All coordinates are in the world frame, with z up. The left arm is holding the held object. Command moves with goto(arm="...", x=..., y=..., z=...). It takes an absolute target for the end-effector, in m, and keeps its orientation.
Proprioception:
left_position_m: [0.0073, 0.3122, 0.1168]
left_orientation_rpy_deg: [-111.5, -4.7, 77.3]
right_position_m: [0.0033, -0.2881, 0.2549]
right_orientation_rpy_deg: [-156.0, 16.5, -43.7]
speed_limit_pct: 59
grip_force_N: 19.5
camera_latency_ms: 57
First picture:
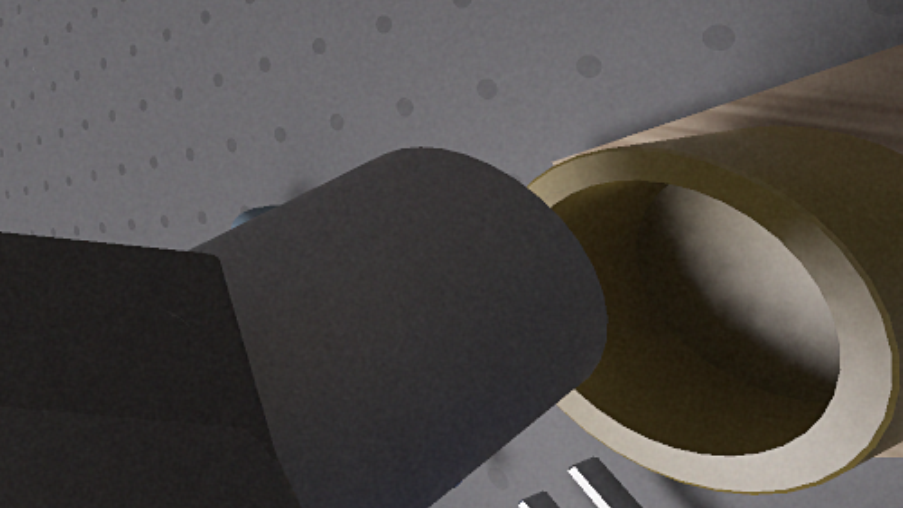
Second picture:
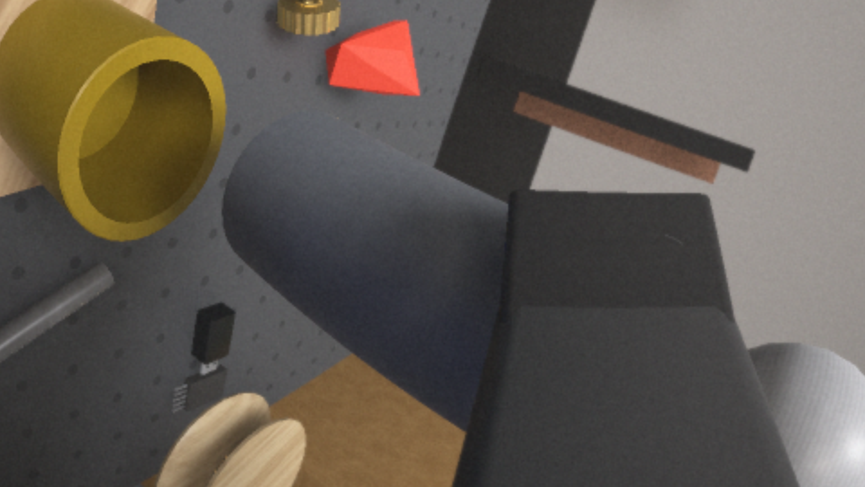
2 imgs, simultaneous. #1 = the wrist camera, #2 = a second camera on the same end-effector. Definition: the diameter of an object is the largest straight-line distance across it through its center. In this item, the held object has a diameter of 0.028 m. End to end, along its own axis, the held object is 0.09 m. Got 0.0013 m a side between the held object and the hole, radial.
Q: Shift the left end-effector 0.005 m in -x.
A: goto(arm="left", x=0.0023, y=0.3122, z=0.1168)
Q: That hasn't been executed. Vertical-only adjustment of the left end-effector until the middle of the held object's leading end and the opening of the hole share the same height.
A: goto(arm="left", x=0.0073, y=0.3122, z=0.0899)
